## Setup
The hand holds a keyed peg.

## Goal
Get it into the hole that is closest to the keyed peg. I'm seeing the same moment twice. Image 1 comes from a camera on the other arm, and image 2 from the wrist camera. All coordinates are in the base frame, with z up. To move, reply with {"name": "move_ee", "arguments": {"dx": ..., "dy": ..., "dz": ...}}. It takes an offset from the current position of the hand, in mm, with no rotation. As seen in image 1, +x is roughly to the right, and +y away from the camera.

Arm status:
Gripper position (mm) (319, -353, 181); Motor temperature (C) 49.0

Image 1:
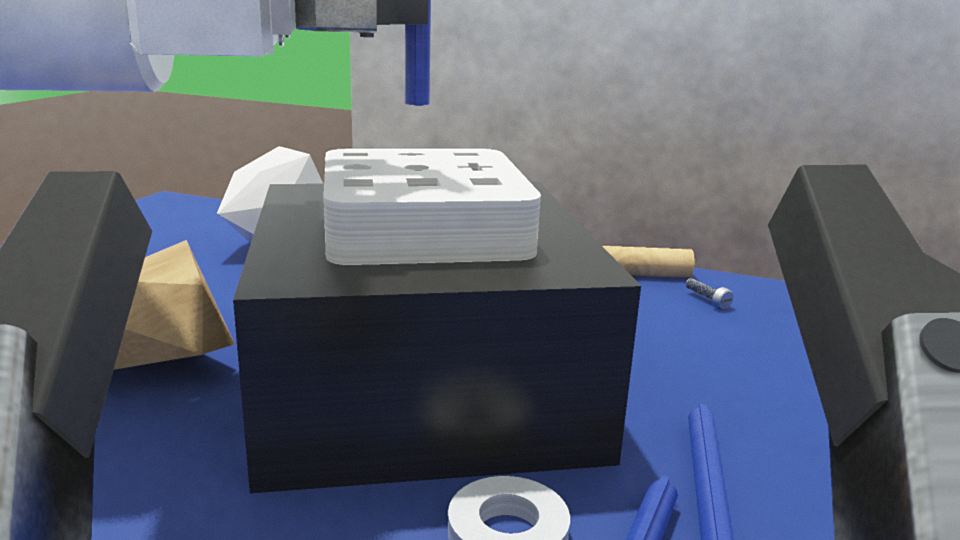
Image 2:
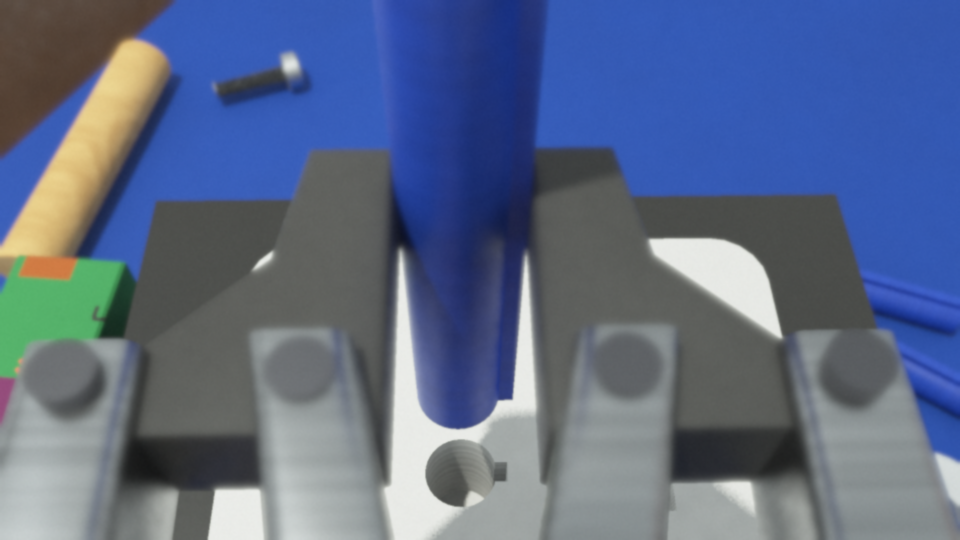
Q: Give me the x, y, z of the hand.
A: (319, -353, 181)
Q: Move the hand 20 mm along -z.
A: {"name": "move_ee", "arguments": {"dx": 0, "dy": 0, "dz": -20}}
